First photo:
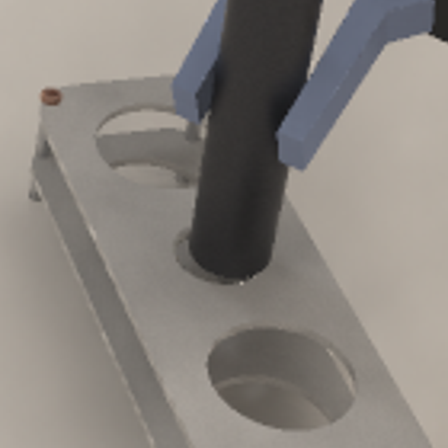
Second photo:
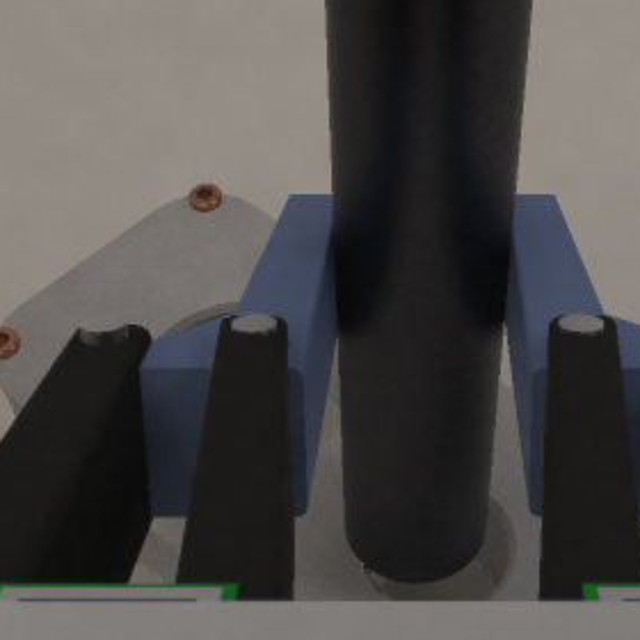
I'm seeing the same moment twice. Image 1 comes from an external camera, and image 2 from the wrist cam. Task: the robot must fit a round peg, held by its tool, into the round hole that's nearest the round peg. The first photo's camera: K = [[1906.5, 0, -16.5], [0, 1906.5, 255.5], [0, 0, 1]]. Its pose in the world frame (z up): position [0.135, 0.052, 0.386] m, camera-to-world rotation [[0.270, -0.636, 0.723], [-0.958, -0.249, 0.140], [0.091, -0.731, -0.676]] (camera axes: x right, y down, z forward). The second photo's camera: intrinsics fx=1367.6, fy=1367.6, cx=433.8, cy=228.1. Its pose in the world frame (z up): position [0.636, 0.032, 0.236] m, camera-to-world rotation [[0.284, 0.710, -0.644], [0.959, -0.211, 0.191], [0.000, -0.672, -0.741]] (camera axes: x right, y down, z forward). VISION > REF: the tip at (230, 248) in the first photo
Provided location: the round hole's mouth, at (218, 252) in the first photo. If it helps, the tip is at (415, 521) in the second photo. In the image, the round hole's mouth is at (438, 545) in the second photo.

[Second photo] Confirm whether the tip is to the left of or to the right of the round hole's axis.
left

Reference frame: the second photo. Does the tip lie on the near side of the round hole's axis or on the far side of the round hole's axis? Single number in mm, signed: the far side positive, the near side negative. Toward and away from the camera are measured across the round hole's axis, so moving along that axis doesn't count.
1.6

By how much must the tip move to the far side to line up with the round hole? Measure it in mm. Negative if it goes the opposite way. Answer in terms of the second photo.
-1.6

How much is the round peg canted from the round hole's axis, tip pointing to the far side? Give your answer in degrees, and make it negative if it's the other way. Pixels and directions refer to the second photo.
-4

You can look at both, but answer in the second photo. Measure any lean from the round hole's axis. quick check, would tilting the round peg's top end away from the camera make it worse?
yes
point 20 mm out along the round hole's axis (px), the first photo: (231, 197)
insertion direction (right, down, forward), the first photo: [-0.09, 0.73, 0.68]
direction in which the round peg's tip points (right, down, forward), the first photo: [-0.03, 0.70, 0.71]
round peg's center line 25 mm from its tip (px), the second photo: (418, 422)
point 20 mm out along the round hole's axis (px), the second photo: (438, 478)
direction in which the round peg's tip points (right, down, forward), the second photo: [-0.02, 0.72, 0.69]
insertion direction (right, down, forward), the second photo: [0.00, 0.67, 0.74]
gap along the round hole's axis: 4.8 mm
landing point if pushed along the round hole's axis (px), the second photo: (415, 536)
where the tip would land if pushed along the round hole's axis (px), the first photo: (227, 261)

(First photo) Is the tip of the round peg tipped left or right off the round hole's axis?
right

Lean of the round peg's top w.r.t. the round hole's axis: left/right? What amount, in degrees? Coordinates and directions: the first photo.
3° left
